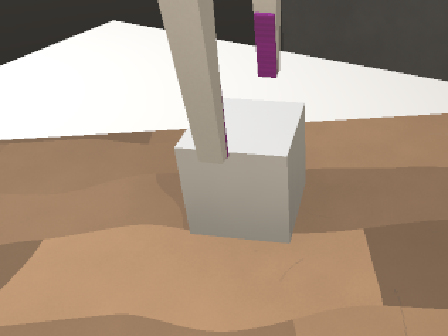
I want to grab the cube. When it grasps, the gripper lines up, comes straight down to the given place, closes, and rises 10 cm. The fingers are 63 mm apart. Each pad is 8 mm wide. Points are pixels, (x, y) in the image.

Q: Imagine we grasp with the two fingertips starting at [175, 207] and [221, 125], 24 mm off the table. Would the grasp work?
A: Yes.
